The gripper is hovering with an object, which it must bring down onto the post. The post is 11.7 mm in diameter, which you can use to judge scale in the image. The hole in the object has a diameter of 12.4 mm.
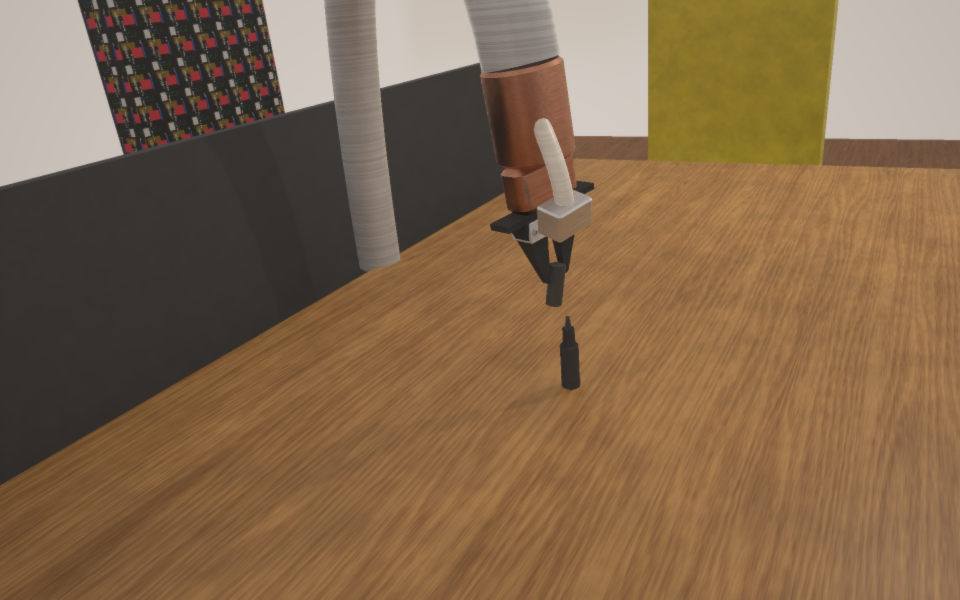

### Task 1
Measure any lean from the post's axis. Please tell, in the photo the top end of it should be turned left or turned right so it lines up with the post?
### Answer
left

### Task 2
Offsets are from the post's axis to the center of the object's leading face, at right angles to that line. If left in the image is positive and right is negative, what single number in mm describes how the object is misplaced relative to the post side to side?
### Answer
+11 mm
